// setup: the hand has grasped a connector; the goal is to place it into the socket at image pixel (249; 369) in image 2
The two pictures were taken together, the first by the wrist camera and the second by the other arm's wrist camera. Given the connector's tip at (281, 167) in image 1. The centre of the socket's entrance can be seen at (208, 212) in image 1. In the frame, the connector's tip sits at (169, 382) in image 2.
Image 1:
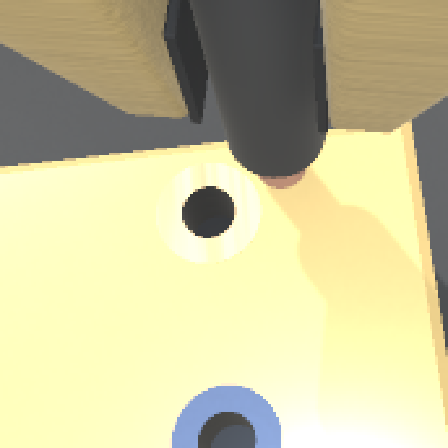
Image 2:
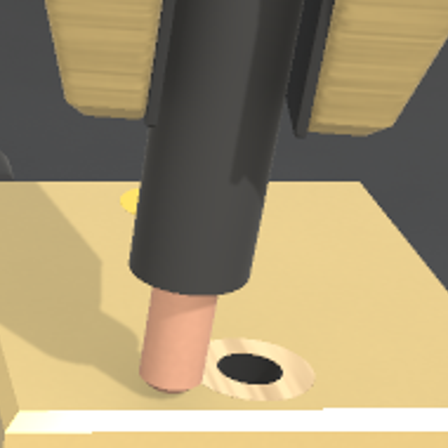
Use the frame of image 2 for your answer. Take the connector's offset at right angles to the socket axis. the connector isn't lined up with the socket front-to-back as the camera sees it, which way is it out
forward, toward the camera
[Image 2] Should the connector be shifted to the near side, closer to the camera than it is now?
No
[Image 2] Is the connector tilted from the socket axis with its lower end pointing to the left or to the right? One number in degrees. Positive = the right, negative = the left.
0
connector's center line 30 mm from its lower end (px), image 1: (264, 50)
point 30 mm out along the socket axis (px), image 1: (169, 106)
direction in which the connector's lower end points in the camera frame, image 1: [-0.01, 0.39, 0.92]
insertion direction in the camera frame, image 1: [-0.01, 0.39, 0.92]
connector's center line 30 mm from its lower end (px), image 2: (227, 44)
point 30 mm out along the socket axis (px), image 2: (317, 39)
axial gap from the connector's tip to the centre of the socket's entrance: 0.9 mm
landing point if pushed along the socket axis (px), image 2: (167, 391)
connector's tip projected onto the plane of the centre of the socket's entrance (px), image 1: (282, 169)
